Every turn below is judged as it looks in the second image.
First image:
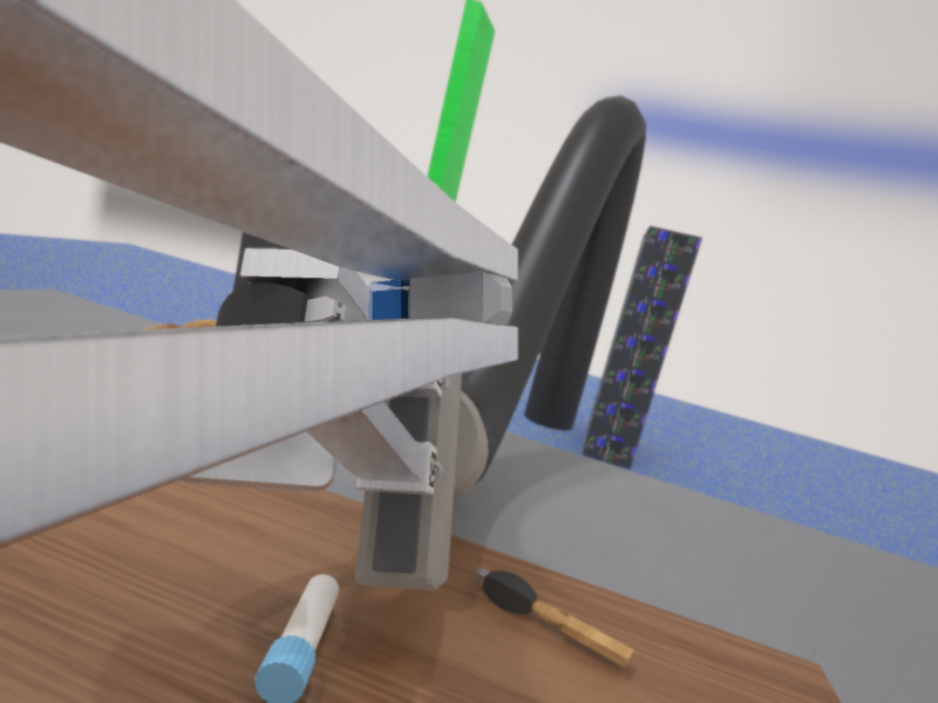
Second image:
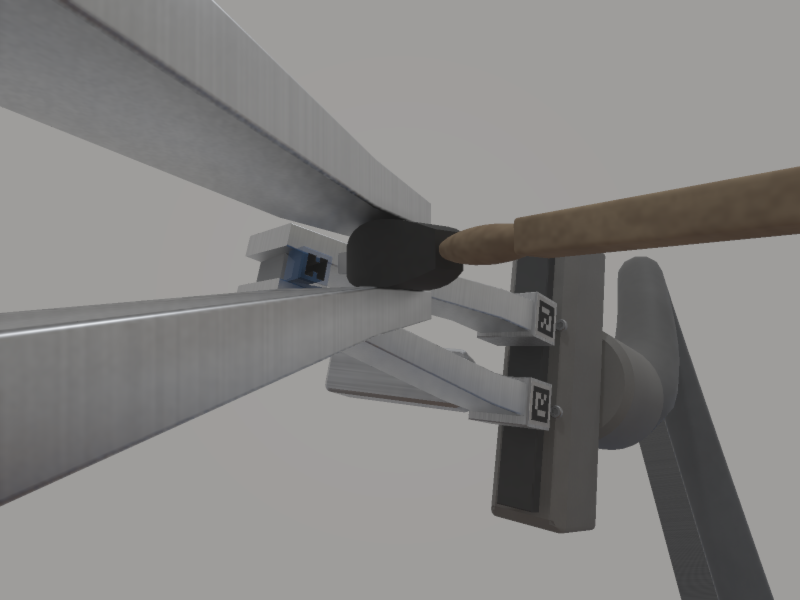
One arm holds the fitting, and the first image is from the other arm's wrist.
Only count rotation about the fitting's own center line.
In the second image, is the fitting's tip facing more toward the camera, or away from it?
Away
